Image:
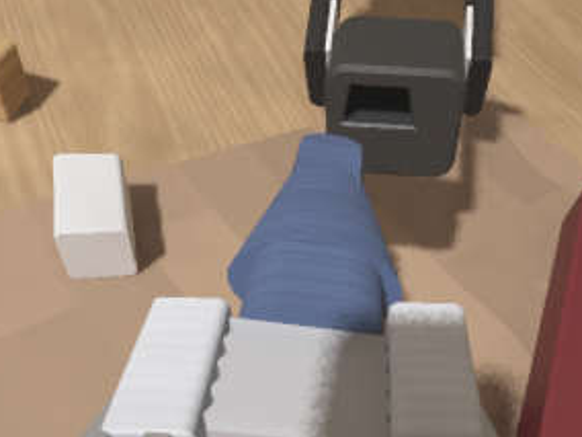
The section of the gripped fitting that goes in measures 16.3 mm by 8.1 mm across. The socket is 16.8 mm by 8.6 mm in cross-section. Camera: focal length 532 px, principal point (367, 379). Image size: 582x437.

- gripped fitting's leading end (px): (332, 142)
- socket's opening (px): (378, 107)
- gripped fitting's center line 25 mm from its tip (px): (325, 200)
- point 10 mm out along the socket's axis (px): (375, 130)
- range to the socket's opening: 13.8 cm
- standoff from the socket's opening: 9 mm
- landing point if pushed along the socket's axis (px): (336, 121)

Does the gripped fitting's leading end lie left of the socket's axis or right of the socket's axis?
left

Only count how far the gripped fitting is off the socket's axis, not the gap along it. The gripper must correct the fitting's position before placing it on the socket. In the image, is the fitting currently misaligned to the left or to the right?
To the left

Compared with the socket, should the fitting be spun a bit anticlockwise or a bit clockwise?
anticlockwise

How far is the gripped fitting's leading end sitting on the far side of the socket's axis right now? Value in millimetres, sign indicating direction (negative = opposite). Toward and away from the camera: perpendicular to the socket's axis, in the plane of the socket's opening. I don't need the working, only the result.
5

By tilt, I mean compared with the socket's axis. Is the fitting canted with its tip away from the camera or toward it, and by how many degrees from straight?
Tip away from the camera, 6.4°

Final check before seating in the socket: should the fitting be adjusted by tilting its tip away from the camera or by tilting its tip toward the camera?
It should be adjusted by tilting its tip 6.4° toward the camera.

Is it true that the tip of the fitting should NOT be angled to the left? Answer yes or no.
yes

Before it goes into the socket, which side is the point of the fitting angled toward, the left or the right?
It's angled toward the left.
